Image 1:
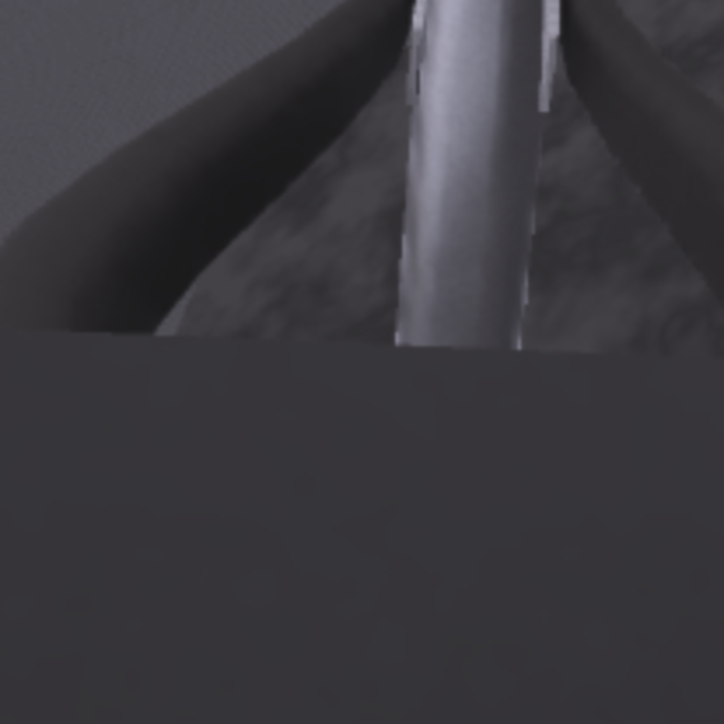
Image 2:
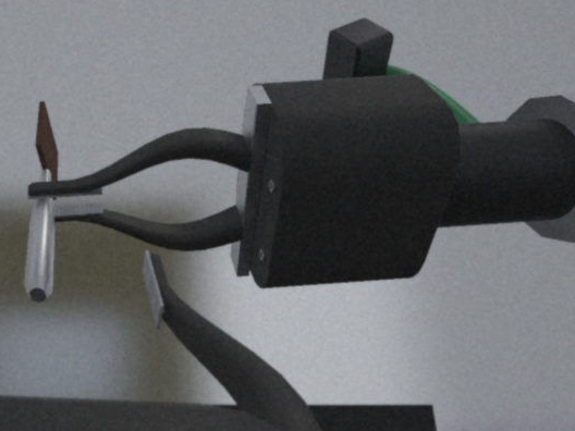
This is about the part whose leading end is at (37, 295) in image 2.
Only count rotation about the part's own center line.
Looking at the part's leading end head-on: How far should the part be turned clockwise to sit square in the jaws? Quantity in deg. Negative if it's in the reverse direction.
+7
